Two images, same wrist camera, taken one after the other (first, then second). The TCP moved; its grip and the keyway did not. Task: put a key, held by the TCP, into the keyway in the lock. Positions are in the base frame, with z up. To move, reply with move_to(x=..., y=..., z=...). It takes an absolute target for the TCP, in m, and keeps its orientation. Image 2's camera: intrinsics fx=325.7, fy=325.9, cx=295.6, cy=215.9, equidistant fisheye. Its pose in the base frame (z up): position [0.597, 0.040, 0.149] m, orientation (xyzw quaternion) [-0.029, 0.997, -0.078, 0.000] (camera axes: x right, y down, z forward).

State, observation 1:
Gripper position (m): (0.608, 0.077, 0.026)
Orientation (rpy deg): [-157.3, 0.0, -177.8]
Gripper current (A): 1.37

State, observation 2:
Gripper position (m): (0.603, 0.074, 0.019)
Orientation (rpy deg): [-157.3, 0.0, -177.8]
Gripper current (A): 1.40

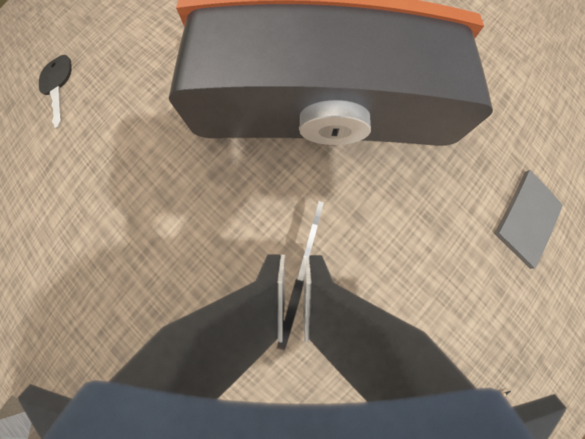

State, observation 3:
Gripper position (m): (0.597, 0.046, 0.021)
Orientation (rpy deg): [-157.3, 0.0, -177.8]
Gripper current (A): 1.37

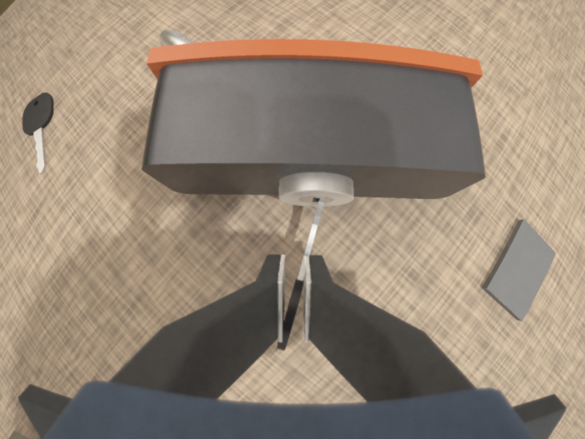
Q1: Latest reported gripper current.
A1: 1.37 A
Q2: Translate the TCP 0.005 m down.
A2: move_to(x=0.597, y=0.046, z=0.016)
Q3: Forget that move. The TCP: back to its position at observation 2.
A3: move_to(x=0.603, y=0.074, z=0.019)
